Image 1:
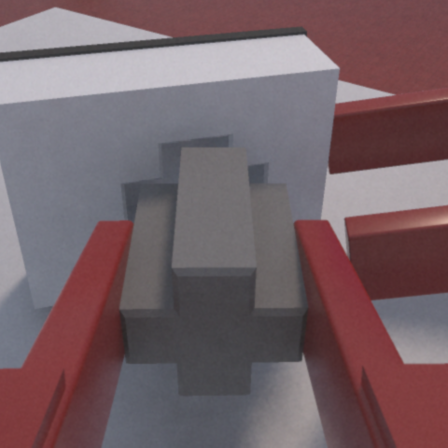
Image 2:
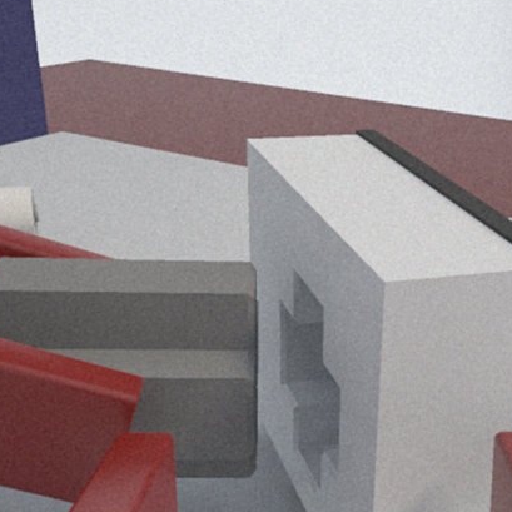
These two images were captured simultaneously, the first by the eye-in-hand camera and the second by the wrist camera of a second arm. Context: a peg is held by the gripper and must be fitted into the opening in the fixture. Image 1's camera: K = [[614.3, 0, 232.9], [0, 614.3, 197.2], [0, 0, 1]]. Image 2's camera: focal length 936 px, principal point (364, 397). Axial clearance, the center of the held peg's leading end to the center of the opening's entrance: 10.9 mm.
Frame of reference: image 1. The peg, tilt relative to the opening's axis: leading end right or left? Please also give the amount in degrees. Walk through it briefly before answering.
Leading end at (213, 206)
30 mm back along its center line: (214, 279)
If it were straight, that would be at (245, 277)
The difference has a component of 30.0 px left
At about 4.23 px/mm, that's 30.0 / 4.23 = 7.1 mm
Its tail end leans asin(7.1 / 30) = 14° that way, so its leading end points right
So: Right, 14°

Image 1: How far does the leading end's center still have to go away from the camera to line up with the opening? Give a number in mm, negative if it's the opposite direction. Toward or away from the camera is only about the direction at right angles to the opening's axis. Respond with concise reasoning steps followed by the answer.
Image 1: leading end at (213, 206), opening at (197, 202)
Image 2: leading end at (256, 370), opening at (307, 386)
Let g be the gap along the axis, d the offset away from image 1's camera, and s the offset to the right in image 1
s ≈ 3.9 mm
In image 1 it looks 2.6 mm out along the axis: 0.61 g + 0.79 d - 0.01 s = 2.6
In image 2 it looks 9.4 mm out along the axis: 0.97 g + 0.04 d - 0.24 s = 9.4
Solving: g = 10.9 mm, d = -5.0 mm
So: 5.0

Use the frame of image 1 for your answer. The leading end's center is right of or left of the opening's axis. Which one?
Right

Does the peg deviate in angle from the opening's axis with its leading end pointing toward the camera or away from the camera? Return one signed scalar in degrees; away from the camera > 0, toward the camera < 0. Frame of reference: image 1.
5
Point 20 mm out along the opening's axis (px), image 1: (214, 244)
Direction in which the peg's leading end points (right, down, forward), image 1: [-0.03, -0.57, 0.82]
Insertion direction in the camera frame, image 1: [-0.28, -0.56, 0.78]
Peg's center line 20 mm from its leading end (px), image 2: (151, 370)
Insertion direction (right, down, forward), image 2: [0.95, -0.12, 0.30]
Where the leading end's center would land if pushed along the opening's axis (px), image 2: (310, 364)
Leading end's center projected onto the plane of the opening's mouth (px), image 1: (204, 184)
